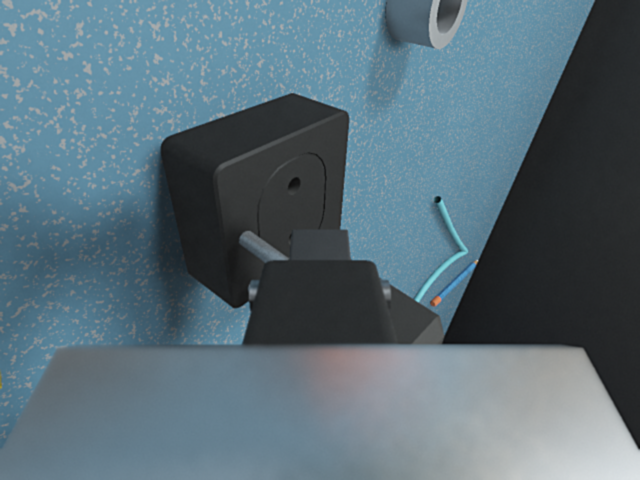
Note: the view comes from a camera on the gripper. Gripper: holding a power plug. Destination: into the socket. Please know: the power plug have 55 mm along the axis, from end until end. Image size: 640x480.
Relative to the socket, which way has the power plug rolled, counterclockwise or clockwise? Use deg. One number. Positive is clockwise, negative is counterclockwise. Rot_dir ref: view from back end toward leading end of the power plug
-4
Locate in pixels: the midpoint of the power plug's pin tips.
[248, 262]
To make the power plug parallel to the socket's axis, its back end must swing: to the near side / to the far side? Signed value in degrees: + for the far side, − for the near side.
+1
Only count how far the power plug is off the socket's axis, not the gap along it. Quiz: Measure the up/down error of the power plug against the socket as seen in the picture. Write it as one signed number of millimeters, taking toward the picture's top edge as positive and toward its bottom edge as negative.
-19 mm
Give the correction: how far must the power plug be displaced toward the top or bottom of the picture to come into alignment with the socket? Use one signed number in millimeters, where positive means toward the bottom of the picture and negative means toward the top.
-19 mm
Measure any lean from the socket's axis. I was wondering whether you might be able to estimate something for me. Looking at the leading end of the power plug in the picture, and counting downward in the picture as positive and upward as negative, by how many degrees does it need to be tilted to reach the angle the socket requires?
+3°
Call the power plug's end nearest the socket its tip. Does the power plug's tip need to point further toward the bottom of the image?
Yes
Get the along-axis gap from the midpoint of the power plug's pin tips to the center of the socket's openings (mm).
3 mm
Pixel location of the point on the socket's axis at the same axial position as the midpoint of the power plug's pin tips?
[301, 216]
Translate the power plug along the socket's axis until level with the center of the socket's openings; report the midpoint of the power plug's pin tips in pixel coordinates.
[241, 257]
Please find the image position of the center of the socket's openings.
[294, 212]
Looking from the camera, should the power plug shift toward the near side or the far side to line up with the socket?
Far side
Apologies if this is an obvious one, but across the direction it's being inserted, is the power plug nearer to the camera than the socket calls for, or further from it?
nearer
